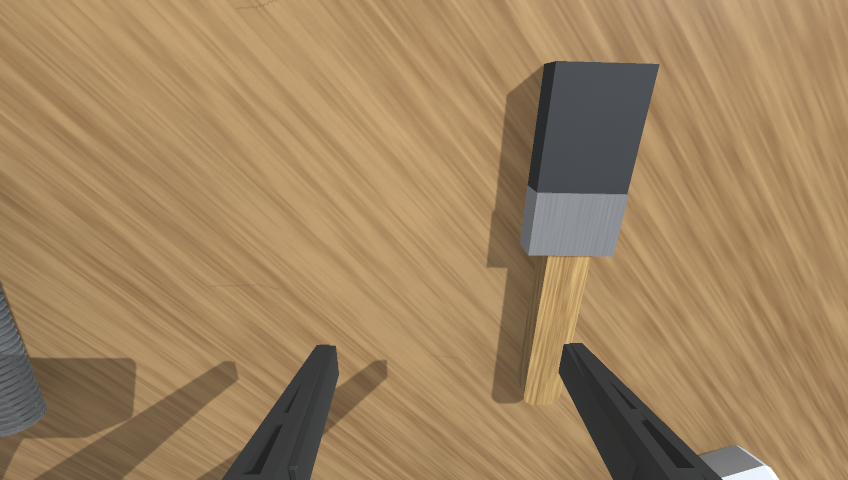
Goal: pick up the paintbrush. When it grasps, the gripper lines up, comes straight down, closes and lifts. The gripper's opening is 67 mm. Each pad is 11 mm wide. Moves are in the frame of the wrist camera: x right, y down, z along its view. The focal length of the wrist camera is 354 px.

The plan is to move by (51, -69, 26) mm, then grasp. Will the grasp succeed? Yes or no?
Yes

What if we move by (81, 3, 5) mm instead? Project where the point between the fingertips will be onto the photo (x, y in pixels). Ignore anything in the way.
(706, 362)

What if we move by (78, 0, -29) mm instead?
(812, 402)
